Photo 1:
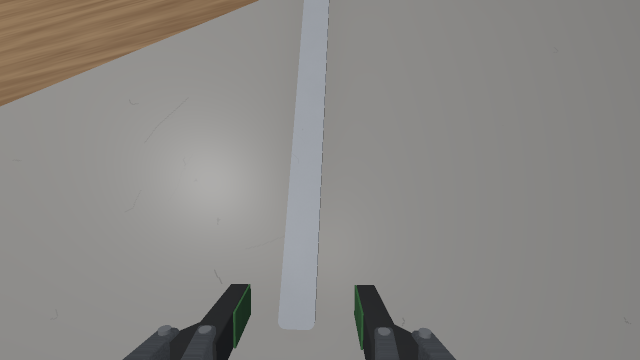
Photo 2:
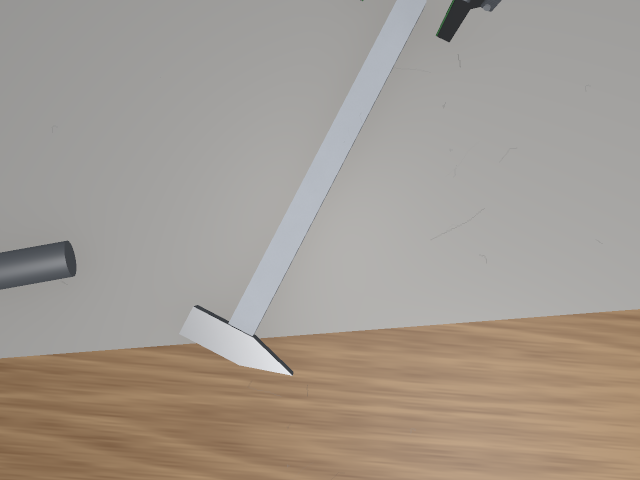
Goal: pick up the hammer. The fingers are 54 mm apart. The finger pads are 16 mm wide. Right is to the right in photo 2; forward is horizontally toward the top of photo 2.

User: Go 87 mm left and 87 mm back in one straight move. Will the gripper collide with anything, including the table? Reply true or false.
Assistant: true
